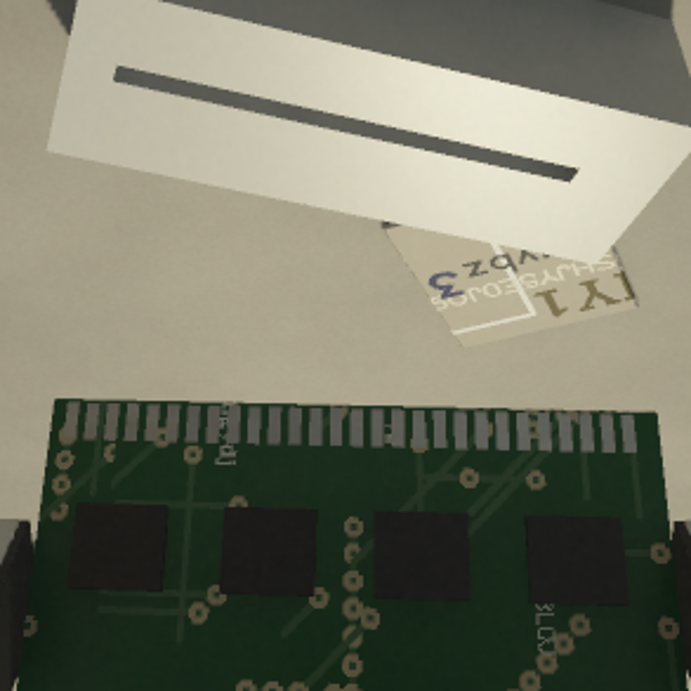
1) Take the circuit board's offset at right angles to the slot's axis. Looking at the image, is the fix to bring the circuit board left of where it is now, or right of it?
The fix is to bring it right.

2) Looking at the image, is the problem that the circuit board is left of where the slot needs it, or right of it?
It's left of it.

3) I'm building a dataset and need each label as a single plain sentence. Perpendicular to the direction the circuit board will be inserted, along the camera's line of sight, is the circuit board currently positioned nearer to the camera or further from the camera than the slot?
It is positioned nearer to the camera.

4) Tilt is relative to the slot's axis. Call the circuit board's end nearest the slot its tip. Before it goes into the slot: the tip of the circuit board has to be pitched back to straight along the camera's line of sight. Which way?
Away from the lens

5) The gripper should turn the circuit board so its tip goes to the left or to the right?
So the tip goes to the left.

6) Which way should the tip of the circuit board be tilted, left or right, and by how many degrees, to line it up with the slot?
Left, 2 degrees

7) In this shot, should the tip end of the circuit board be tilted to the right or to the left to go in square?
It should be tilted to the left.
